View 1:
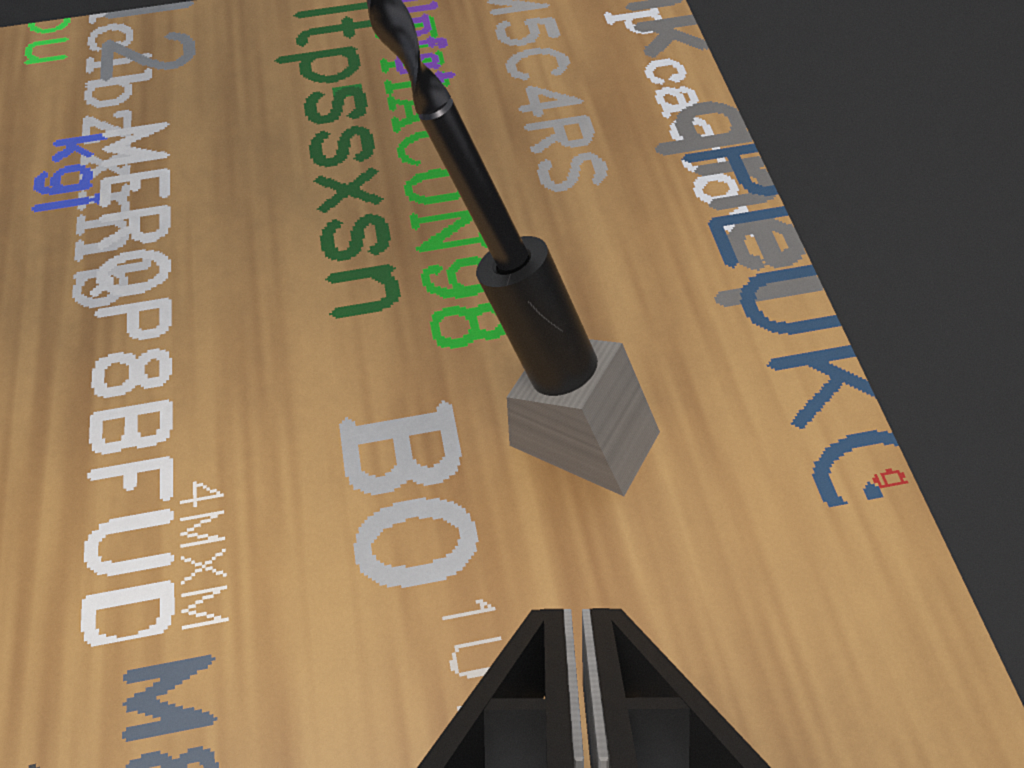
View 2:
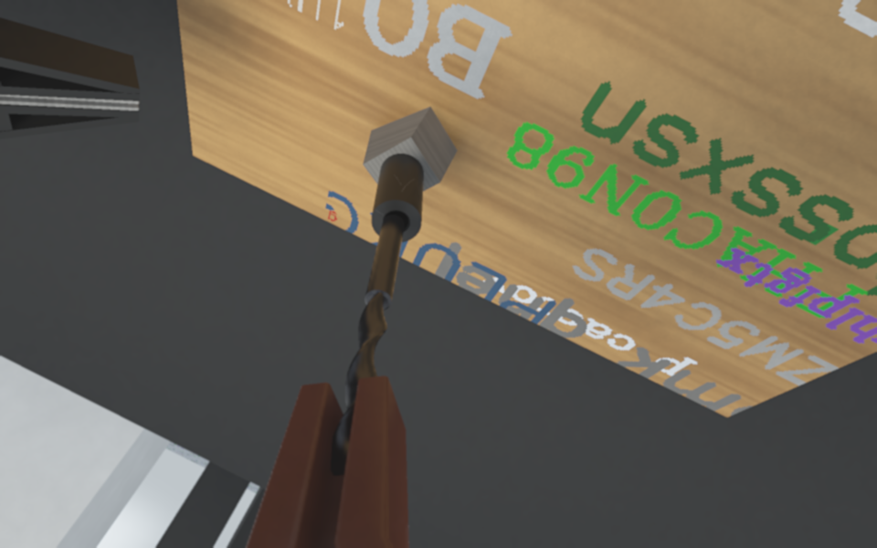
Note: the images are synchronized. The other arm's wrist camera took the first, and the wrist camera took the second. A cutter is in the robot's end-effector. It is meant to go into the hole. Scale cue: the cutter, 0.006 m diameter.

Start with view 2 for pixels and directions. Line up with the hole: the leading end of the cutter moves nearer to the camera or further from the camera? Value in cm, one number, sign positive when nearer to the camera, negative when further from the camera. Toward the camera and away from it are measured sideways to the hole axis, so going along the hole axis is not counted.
0.03
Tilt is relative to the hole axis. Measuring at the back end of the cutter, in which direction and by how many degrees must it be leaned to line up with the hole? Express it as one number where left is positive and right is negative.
-2°
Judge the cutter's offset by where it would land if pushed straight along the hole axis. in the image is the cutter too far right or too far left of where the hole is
too far left
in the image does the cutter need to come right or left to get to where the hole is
right
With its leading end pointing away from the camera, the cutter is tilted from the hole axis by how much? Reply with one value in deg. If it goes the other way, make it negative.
1
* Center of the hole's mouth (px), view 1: (511, 260)
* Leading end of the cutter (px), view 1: (513, 260)
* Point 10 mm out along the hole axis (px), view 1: (490, 217)
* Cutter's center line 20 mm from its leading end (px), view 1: (468, 173)
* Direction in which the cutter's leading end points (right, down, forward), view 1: [0.37, 0.65, 0.66]
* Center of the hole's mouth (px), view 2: (396, 222)
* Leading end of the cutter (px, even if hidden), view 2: (393, 223)
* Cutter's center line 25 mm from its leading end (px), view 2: (382, 278)
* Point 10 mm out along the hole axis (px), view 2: (394, 243)
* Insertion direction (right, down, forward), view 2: [0.00, -0.62, 0.79]
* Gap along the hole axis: 0.03 cm
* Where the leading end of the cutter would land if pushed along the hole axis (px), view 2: (393, 222)
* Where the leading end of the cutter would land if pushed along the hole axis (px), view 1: (514, 262)
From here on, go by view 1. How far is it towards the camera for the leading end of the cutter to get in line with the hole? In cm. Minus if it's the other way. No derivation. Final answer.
-0.07
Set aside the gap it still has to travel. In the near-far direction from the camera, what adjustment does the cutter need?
Move it farther from the camera.
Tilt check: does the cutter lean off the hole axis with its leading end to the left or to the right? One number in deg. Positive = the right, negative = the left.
1
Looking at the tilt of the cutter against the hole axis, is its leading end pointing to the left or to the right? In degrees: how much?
1 degree right
